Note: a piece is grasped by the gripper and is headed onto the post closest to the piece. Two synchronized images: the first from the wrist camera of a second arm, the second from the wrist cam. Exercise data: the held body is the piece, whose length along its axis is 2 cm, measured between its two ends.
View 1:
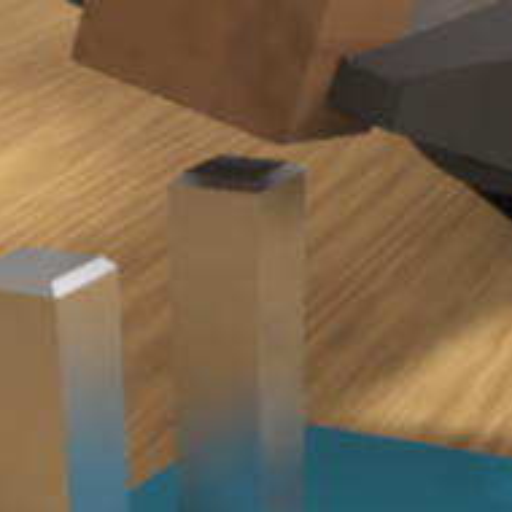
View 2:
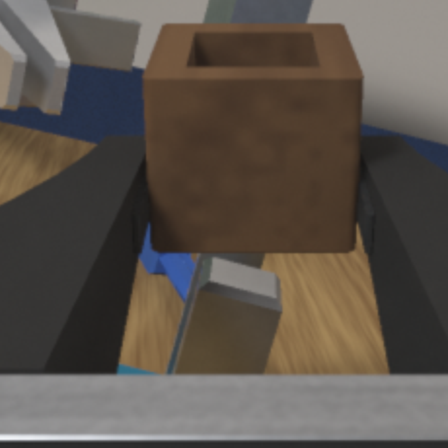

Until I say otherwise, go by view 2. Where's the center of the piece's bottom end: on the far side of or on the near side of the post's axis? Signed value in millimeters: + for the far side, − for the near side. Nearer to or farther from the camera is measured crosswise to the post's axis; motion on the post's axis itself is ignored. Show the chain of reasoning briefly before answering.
View 2: bottom at [253, 207], post at [243, 276]
View 1: bottom at [224, 97], post at [236, 166]
Let g be the gap along the axis, d the offset away from view 2's camera, and s the offset to the right in view 2
s ≈ -1.2 mm
In view 2 it looks 8.3 mm out along the axis: 0.94 g + 0.35 d = 8.3
In view 1 it looks 6.3 mm out along the axis: 0.97 g - 0.2 d + 0.13 s = 6.3
Solving: g = 7.4 mm, d = 3.8 mm
Final answer: 3.8
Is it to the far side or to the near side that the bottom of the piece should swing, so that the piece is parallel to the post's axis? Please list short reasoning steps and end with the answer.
If it were straight, the piece would be seen about 74° from end-on
It's seen about 63° from end-on
Its upper end leans 74 - 63 = 11° to the near side, so its bottom points to the far side
Final answer: Near side
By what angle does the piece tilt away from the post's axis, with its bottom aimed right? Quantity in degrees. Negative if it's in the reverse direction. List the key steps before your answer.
Bottom at [253, 207]
20 mm back along its center line: [253, 49]
If it were straight, that would be at [298, 50]
The difference has a component of 42.7 px left
At about 8.63 px/mm, that's 42.7 / 8.63 = 4.9 mm
Its upper end leans asin(4.9 / 20) = 14° that way, so its bottom points right
Final answer: 14
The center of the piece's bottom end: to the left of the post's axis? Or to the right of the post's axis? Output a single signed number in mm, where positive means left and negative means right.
1.2
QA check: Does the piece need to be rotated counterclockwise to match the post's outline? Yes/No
No
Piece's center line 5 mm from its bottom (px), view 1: [240, 44]
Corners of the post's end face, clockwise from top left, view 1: [180, 172], [219, 154], [290, 161], [253, 180]
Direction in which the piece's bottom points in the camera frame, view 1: [-0.28, 0.84, 0.46]
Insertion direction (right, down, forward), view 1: [0.03, 0.87, 0.50]
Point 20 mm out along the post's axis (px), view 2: [289, 117]
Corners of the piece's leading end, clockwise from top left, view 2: [168, 169], [337, 169], [356, 254], [149, 254]
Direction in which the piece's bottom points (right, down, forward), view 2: [0.00, 0.94, 0.35]
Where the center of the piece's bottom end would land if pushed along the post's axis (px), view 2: [237, 263]
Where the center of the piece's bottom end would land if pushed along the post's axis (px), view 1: [225, 177]
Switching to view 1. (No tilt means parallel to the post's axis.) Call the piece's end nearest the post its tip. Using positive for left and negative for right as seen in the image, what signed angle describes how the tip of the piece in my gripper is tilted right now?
18°
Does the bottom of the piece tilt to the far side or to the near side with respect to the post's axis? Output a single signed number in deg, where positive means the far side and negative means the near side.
-2
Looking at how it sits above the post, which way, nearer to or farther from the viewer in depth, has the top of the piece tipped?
Away from the viewer
